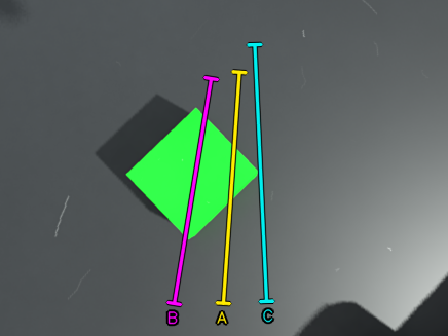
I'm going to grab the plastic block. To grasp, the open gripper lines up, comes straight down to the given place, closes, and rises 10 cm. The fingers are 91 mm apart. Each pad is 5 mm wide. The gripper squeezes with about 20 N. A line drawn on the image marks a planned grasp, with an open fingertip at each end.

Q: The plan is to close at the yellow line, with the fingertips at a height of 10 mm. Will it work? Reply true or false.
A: false
